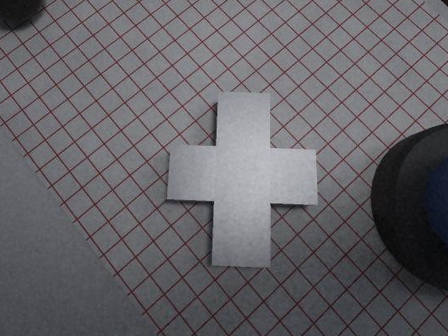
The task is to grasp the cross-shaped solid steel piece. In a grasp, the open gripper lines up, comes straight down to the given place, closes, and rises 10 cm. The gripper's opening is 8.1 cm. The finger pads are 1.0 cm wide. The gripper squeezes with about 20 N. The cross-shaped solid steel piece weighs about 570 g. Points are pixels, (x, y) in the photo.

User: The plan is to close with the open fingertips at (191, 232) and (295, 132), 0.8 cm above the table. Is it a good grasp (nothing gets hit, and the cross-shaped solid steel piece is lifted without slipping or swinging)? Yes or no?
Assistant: Yes
